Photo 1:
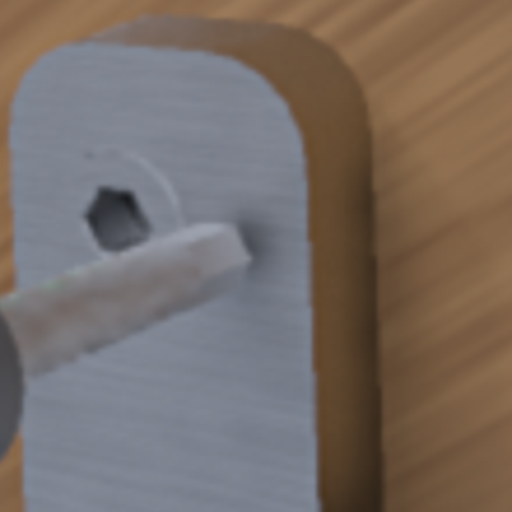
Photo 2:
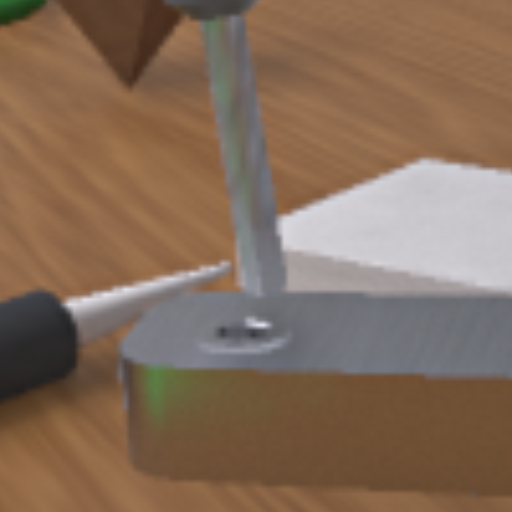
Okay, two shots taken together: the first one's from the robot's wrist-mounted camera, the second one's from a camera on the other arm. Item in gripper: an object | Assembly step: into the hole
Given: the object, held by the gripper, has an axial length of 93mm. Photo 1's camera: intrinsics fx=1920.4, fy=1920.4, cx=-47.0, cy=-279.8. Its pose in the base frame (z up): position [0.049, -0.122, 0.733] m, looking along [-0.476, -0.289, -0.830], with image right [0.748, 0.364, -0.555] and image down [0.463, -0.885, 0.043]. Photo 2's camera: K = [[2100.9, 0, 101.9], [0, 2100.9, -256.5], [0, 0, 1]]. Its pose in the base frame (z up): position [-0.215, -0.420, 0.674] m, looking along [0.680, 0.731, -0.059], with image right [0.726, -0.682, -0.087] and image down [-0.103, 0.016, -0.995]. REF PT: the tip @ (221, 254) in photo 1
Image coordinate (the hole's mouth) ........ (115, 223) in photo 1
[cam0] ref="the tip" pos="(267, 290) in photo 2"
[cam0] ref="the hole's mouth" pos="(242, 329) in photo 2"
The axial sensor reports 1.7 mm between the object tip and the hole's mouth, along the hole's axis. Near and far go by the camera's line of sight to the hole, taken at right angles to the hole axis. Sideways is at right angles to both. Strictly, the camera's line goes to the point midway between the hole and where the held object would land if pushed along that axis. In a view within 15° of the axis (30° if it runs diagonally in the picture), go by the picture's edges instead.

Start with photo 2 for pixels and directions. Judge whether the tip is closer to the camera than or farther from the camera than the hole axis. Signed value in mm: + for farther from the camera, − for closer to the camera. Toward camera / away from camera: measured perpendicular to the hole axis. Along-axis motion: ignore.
11.4
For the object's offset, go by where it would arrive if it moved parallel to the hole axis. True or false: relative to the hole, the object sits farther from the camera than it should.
True
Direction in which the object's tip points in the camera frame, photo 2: [0.17, 0.98, 0.06]
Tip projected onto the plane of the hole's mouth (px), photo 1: (229, 249)
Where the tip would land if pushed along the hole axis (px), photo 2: (268, 301)
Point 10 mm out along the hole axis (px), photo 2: (236, 261)
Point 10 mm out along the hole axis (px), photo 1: (63, 251)
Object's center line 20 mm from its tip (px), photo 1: (110, 300)
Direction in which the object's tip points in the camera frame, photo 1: [0.58, 0.03, 0.81]
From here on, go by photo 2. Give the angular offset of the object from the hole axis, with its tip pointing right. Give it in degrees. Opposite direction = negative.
5
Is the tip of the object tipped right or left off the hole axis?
Right
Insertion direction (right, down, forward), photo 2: [0.09, 0.99, 0.06]
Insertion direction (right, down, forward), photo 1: [0.56, -0.04, 0.83]
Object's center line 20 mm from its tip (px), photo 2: (245, 158)
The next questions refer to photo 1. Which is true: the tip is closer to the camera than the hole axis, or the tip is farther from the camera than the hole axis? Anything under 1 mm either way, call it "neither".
Closer
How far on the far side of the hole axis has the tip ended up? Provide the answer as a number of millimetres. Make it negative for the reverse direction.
-9.7
